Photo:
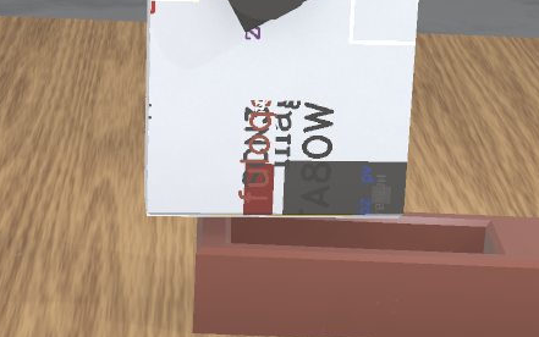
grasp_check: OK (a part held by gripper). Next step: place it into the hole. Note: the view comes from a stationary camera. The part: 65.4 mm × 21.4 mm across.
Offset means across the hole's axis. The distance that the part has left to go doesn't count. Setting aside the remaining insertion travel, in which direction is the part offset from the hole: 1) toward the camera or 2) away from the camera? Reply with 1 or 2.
1

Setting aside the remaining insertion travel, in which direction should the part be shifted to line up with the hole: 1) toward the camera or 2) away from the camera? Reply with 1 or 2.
2

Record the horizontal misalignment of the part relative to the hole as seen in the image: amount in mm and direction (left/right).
23.9 mm left

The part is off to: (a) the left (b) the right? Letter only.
a

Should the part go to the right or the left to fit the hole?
It should go to the right.
